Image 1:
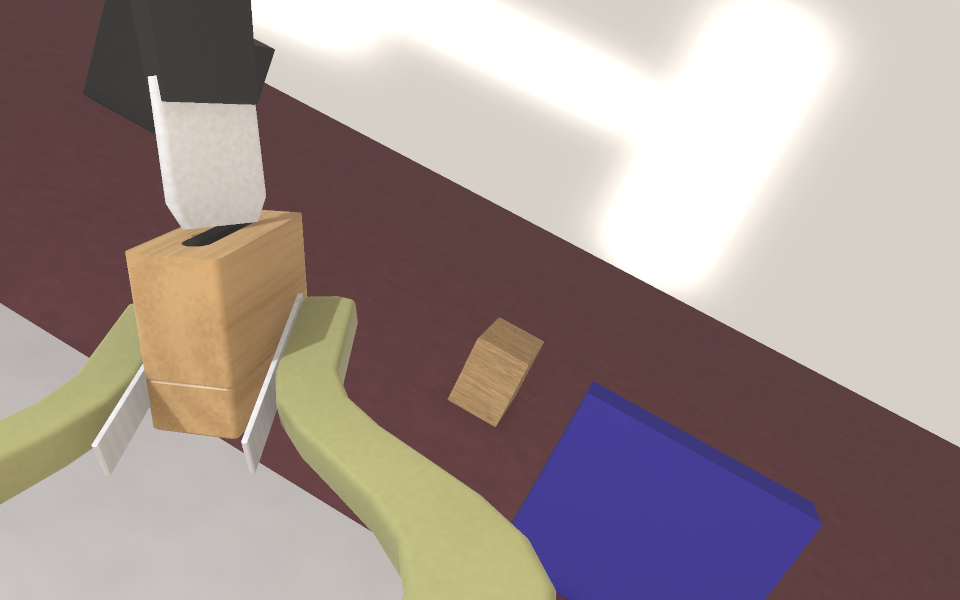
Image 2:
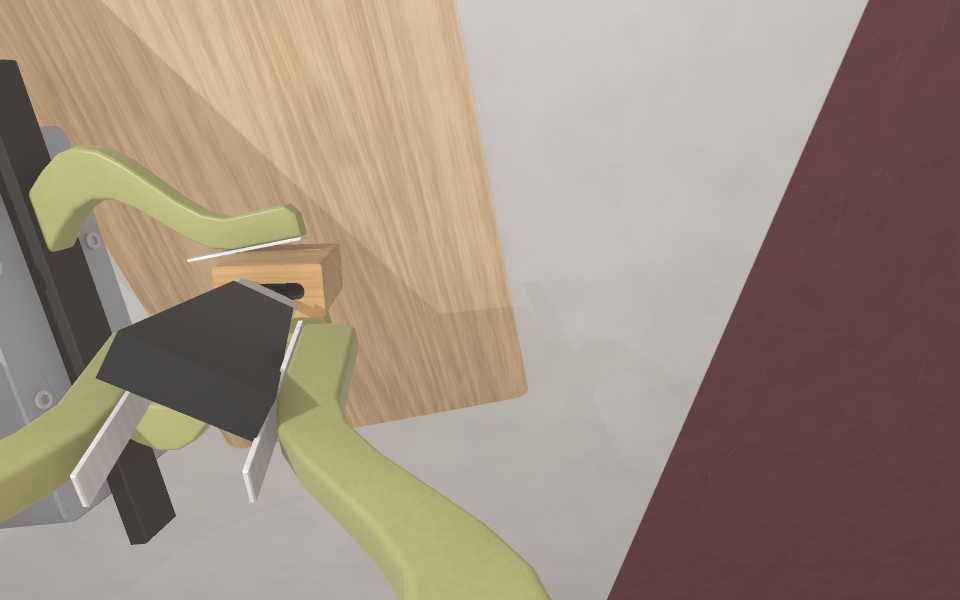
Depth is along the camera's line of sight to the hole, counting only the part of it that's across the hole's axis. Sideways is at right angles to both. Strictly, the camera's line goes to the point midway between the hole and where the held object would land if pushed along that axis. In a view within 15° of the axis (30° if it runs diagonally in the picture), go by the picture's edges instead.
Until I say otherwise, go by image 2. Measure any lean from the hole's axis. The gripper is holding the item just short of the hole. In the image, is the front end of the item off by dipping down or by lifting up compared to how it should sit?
down
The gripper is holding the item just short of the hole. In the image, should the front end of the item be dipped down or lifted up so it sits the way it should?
up
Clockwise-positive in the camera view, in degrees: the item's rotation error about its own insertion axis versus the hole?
29°
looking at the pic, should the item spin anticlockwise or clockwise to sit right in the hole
anticlockwise
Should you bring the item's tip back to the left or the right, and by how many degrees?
The right, 9°
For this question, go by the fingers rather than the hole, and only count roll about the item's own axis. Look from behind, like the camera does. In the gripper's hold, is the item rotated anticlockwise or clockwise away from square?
It's rotated clockwise by 29 degrees.
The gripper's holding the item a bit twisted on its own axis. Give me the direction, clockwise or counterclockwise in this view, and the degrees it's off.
Clockwise, 29°
